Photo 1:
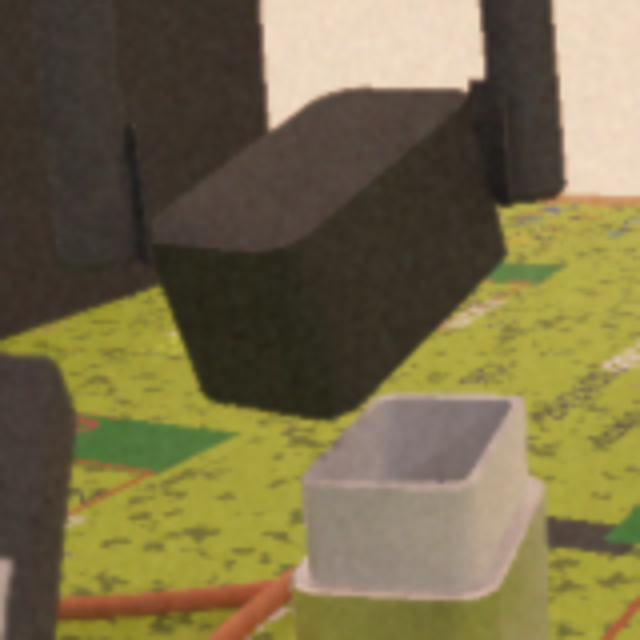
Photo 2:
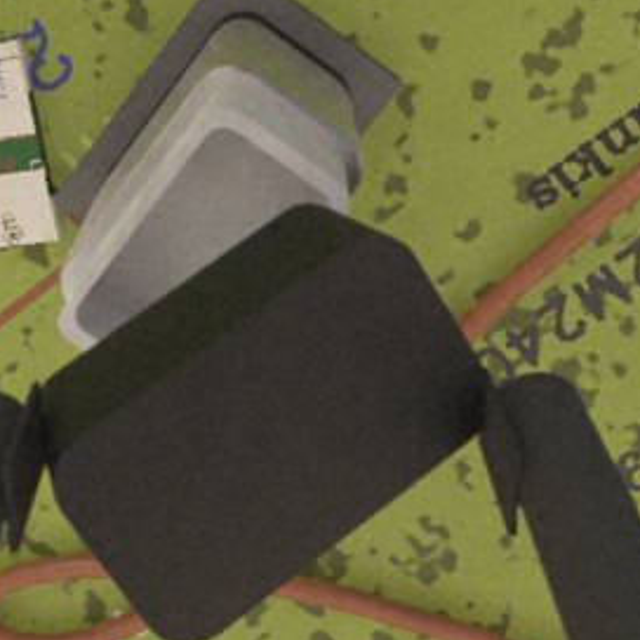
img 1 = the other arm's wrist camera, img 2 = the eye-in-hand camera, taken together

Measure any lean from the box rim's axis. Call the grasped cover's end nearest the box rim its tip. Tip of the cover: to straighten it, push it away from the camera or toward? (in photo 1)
Toward
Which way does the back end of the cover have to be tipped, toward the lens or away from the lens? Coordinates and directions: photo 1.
Away from the lens
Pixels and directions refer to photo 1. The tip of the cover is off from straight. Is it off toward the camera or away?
away
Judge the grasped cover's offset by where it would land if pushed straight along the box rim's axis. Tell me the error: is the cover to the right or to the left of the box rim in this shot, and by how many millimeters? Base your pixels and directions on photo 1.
To the left, 9 millimeters
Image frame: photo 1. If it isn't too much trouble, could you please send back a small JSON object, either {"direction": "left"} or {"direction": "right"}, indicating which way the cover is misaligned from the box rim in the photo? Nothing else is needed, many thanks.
{"direction": "left"}
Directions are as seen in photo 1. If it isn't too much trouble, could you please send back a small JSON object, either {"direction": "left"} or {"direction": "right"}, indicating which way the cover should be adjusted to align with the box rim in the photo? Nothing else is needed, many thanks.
{"direction": "right"}
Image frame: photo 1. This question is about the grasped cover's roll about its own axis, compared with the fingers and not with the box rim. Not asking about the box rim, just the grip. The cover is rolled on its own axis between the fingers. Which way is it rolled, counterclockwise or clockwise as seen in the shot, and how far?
Counterclockwise, 31°
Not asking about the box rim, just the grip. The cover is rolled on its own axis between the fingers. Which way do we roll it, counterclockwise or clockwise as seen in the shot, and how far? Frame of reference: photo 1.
Clockwise, 31°
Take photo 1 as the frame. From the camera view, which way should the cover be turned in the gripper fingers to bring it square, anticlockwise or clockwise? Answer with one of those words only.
clockwise
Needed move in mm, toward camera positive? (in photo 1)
8 mm
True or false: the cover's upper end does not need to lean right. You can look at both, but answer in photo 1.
false
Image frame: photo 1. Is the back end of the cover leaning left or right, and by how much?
Left, 12°
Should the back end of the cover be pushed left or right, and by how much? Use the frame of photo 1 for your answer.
Right, 12°
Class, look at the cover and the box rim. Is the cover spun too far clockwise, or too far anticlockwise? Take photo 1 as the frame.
clockwise
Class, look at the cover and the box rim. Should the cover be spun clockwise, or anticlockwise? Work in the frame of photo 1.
anticlockwise
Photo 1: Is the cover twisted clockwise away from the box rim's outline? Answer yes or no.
Yes
